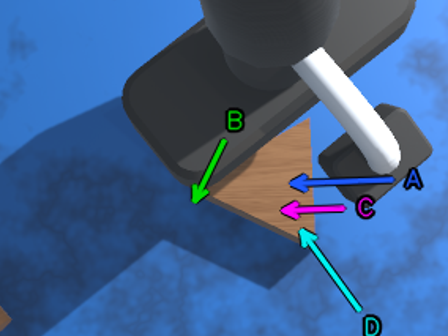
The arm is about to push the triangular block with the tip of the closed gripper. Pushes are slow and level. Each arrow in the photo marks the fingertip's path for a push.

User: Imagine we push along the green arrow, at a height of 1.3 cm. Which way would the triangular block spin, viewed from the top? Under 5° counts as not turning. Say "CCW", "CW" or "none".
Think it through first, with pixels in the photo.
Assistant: The push goes from (223, 141) to (195, 200).
In the photo, it goes mostly down.
The center of mass is at (271, 186).
The push's line passes left of the center of mass.
Pushing down, left of the center of mass, turns it counterclockwise.
Answer: CCW
